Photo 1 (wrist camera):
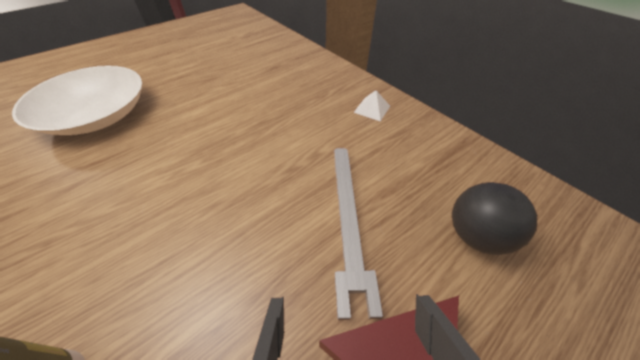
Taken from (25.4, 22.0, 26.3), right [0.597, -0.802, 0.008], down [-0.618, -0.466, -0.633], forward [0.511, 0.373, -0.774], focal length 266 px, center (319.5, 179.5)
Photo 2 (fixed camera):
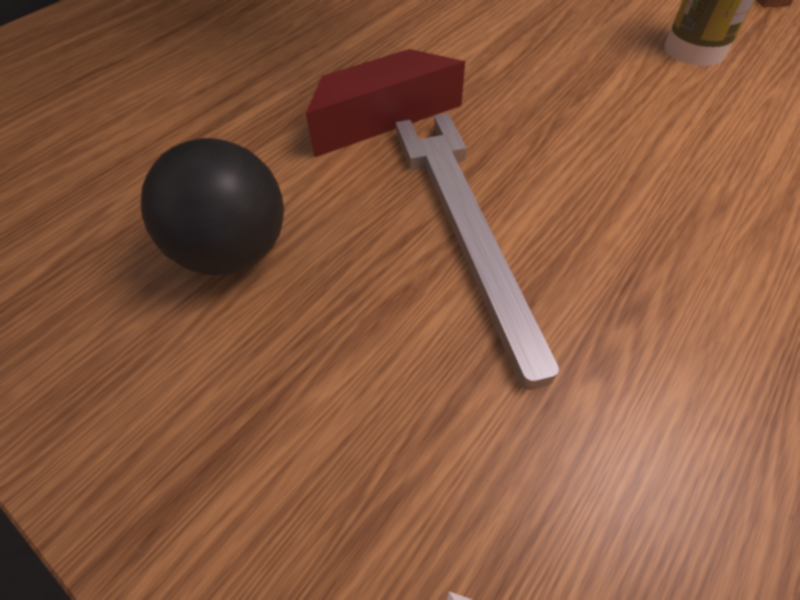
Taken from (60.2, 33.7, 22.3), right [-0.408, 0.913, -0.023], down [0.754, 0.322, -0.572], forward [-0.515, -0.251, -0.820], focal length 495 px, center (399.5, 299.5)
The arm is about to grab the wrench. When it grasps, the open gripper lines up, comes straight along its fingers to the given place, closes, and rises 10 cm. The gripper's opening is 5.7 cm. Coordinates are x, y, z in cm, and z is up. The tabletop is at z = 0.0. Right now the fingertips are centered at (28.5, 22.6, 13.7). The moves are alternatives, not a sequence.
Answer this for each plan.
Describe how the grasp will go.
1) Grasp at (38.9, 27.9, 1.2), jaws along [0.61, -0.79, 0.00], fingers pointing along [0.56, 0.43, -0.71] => It's held firmly, and lifts cleanly.
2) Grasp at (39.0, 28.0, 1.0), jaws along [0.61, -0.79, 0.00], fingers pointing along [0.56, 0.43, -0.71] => It's held firmly, and lifts cleanly.
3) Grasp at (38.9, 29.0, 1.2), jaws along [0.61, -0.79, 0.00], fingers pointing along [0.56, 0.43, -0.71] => It's held firmly, and lifts cleanly.
